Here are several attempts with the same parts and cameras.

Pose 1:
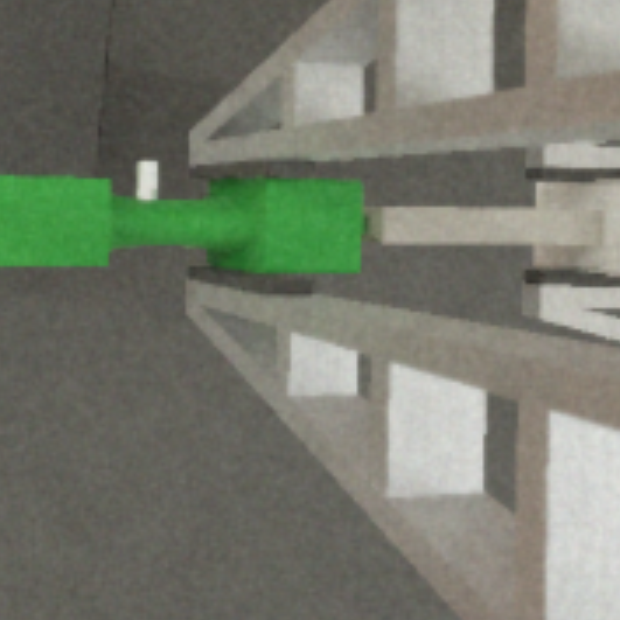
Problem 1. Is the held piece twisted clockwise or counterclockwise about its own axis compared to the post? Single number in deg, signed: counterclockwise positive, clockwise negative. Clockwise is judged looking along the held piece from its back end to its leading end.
0
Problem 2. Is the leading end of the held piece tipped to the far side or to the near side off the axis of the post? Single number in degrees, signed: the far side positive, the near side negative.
0
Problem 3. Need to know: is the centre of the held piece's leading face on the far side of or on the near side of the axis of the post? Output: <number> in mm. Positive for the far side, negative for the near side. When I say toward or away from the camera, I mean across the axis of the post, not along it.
0
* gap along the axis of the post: 3 mm

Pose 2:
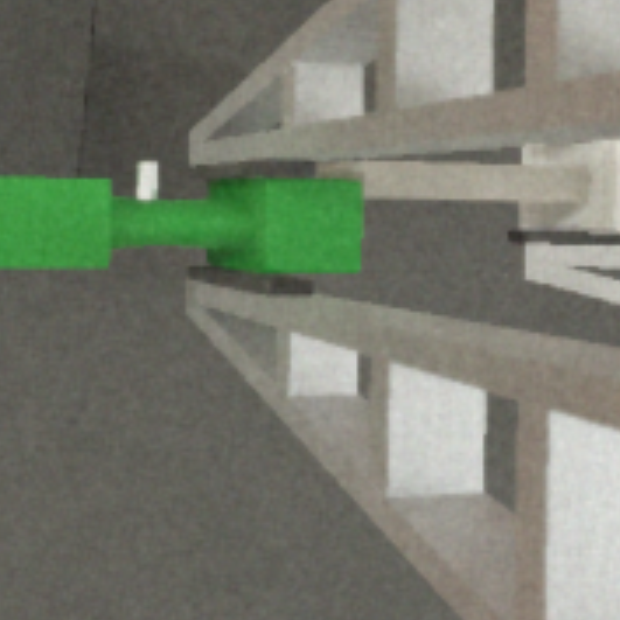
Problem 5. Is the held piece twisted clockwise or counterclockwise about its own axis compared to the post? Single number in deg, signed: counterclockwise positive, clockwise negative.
0
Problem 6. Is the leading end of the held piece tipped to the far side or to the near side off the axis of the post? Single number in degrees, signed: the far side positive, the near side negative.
0
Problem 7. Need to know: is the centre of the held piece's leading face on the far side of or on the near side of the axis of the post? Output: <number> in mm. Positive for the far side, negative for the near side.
0
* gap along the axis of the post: 1 mm

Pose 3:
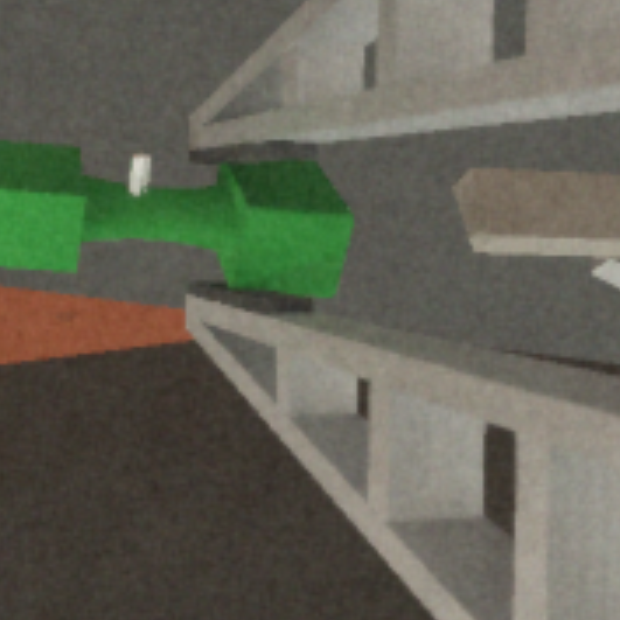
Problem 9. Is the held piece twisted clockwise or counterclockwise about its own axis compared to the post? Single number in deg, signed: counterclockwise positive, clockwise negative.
+33
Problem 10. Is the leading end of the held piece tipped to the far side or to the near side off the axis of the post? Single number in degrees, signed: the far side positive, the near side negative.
-7
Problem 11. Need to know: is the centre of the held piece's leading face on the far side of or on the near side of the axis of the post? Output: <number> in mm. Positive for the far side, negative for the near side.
-4
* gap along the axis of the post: 20 mm

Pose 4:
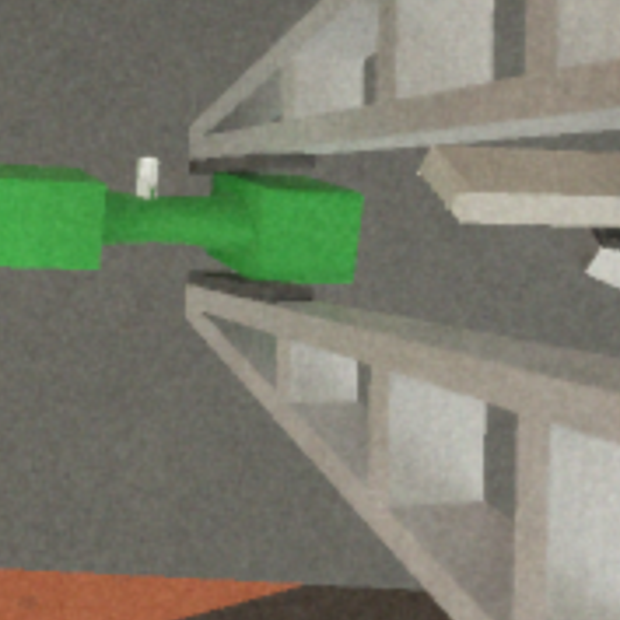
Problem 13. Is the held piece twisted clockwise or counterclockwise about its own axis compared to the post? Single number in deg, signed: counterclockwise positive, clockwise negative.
+27
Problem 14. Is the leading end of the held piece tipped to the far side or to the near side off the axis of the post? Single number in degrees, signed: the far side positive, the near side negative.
-2
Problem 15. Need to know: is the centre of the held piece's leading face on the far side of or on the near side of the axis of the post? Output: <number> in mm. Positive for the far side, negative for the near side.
+5
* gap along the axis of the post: 11 mm

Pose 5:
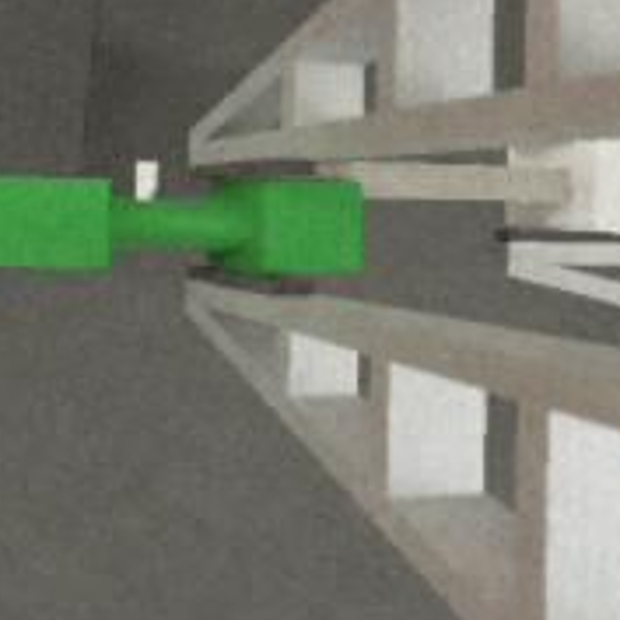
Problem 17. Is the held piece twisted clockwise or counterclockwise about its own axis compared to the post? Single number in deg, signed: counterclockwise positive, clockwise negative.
0
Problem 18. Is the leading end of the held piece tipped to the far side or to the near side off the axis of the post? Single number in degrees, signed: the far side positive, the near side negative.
0
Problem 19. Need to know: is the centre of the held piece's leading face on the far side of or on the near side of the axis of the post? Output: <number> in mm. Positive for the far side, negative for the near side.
-4
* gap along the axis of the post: 2 mm
